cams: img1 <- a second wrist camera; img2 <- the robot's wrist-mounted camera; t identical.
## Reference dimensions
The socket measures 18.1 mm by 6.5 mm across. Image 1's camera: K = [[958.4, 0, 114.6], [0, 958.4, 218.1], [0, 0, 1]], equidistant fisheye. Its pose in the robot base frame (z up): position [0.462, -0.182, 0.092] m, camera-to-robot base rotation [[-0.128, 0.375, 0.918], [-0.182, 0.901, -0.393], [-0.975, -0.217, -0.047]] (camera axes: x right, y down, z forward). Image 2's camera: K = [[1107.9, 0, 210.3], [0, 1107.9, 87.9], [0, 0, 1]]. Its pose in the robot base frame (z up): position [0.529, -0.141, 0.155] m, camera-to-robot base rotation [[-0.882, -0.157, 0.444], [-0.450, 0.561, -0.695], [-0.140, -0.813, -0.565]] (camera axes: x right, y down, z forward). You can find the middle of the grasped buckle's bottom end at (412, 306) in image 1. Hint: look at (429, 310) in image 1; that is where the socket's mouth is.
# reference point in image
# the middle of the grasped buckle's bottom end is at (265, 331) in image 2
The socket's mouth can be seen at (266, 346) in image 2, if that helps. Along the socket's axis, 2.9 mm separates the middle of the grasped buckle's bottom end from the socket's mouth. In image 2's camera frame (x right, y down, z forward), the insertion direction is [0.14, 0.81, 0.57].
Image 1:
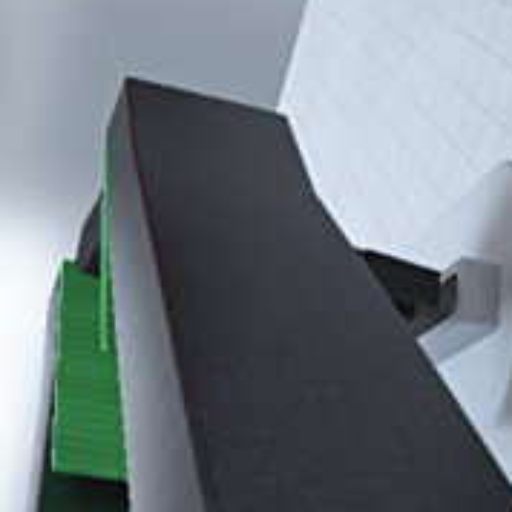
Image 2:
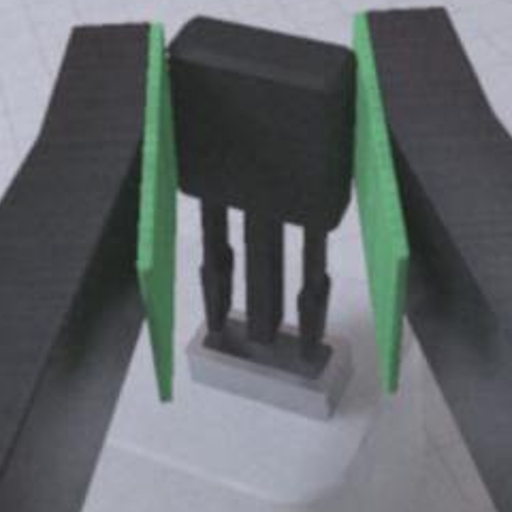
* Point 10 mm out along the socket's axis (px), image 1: (367, 297)
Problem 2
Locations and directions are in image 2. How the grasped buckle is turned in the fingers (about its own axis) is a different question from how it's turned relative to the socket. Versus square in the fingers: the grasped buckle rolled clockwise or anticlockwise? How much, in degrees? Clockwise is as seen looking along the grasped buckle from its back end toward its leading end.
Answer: 24° clockwise
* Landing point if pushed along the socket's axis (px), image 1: (430, 309)
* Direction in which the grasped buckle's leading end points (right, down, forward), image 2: [0.04, 0.79, 0.61]
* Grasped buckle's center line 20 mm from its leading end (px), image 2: (264, 228)
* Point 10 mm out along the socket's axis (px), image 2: (258, 295)
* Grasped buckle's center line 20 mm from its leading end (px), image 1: (289, 272)
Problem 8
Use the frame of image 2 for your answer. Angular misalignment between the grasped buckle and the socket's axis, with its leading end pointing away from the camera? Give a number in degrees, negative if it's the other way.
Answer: 3
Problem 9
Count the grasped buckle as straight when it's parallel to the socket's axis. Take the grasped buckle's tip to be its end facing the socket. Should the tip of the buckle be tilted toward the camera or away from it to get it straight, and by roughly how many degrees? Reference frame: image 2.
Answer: Toward the camera, 3°
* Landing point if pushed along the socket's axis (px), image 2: (267, 346)
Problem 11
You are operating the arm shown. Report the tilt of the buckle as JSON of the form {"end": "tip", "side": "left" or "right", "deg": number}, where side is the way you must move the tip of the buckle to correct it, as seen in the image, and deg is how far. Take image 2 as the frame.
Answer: {"end": "tip", "side": "right", "deg": 6}
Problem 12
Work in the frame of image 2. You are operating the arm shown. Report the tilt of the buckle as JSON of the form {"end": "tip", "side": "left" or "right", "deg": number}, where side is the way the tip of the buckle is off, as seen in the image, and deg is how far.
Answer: {"end": "tip", "side": "left", "deg": 6}
